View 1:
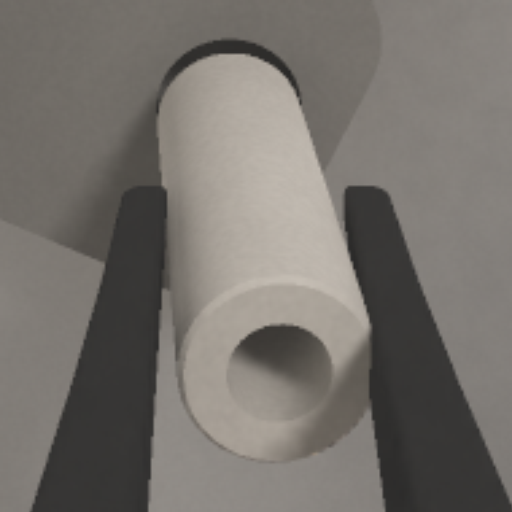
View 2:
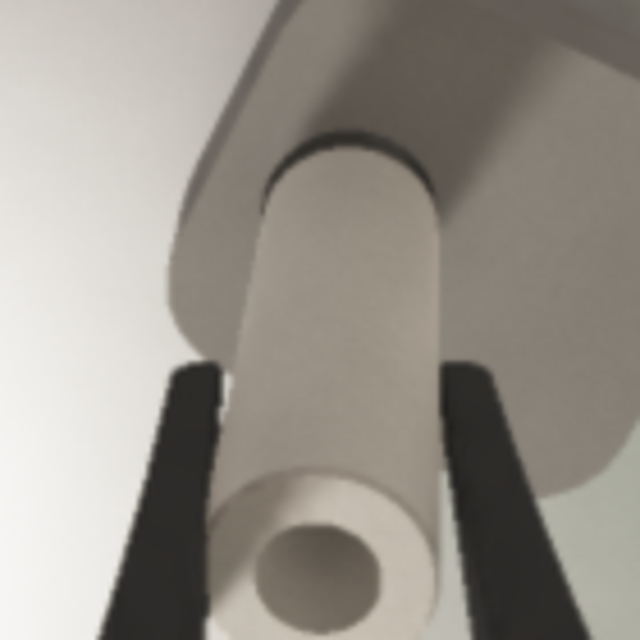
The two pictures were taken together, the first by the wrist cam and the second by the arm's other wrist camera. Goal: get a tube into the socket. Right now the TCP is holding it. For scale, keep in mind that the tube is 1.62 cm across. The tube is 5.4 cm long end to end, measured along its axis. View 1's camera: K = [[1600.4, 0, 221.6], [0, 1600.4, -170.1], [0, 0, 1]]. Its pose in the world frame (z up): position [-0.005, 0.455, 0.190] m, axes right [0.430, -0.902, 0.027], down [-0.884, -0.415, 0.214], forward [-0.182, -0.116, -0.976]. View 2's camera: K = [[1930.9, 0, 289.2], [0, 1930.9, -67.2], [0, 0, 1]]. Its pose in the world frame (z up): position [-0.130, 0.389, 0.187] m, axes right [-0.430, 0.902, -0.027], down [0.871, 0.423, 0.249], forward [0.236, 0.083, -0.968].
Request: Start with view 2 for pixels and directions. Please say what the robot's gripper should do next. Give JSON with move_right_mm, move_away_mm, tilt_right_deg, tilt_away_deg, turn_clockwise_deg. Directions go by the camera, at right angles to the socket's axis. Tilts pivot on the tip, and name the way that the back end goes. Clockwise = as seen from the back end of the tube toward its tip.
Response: {"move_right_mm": -0.1, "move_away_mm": 0.0, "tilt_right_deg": 2, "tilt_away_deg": -1, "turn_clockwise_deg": 0}

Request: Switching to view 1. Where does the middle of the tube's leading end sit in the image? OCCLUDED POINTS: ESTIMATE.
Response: (229, 122)

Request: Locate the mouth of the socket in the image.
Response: (228, 108)

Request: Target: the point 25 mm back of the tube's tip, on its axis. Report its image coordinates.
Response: (248, 216)

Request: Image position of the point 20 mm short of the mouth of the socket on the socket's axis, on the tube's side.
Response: (235, 182)

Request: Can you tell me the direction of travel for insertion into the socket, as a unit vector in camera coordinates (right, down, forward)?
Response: [-0.03, -0.21, 0.98]

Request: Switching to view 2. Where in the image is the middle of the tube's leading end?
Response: (350, 229)

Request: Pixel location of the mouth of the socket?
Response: (349, 213)

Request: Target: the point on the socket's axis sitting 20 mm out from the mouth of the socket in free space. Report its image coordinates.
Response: (350, 305)

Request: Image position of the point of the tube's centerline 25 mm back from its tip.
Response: (338, 361)

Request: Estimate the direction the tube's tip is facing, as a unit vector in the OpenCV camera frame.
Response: [0.07, -0.27, 0.96]

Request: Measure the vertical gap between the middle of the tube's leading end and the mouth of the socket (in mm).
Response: 4.0 mm

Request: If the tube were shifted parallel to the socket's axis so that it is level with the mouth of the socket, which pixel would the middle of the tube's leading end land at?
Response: (349, 212)

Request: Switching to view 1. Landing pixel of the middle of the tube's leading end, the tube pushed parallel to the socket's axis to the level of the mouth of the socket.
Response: (228, 108)
